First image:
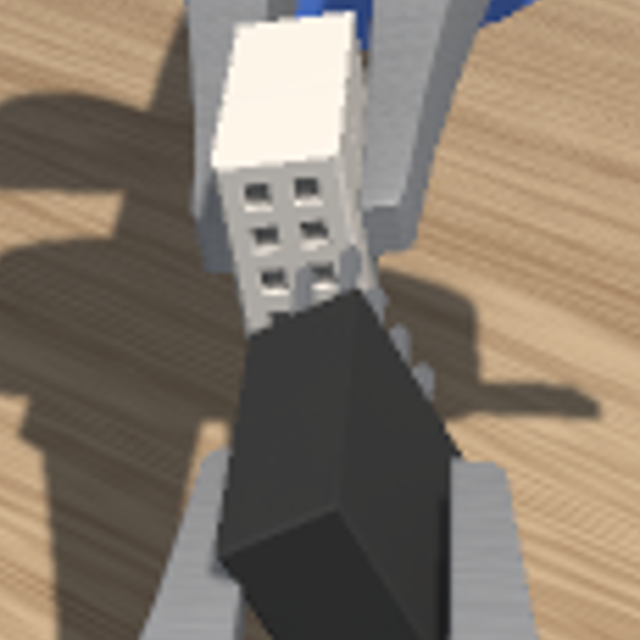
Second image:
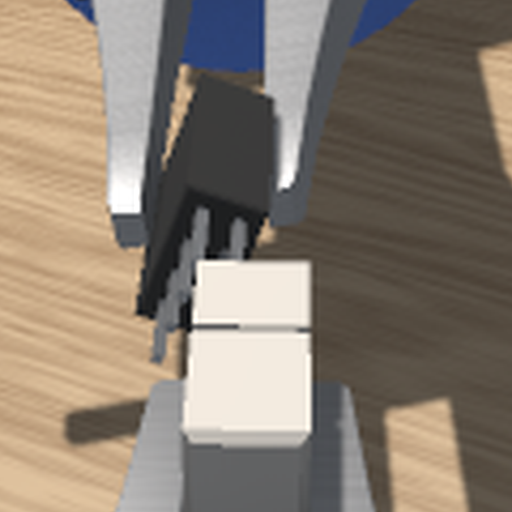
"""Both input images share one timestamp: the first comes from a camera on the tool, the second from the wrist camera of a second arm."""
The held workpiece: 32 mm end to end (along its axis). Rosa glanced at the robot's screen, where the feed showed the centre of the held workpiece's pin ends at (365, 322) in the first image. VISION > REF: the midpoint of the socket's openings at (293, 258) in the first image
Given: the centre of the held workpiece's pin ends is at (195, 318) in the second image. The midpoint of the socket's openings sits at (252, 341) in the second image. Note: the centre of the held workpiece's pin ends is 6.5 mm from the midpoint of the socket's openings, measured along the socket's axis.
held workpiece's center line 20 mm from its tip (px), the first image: (350, 496)
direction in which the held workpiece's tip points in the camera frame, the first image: [0.04, -0.42, 0.90]
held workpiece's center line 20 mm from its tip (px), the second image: (207, 204)
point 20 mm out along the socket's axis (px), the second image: (257, 221)
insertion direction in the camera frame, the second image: [-0.01, 0.46, -0.89]
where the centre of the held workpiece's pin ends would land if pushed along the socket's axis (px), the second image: (191, 360)
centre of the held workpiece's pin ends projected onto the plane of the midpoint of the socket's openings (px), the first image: (368, 274)
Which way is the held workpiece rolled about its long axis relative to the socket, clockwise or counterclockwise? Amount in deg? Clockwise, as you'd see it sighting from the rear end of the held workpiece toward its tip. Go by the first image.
19.4° counterclockwise
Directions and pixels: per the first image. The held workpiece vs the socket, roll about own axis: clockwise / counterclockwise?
counterclockwise
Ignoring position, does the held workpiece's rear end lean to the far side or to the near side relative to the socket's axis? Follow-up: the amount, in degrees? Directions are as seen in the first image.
0.1° to the far side
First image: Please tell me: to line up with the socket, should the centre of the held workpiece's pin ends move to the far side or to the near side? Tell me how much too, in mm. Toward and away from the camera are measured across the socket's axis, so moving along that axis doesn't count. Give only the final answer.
0.7 mm to the near side
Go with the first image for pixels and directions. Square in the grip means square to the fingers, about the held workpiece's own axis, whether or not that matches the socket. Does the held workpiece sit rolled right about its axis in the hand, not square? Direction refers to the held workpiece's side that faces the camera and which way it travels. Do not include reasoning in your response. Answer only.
no
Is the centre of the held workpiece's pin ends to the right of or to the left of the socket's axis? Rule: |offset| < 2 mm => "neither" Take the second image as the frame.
left
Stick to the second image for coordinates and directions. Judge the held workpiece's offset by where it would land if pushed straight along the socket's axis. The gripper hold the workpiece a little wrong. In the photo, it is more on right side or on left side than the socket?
Left side
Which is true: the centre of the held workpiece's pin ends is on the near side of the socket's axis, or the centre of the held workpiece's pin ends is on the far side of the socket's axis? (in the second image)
far side
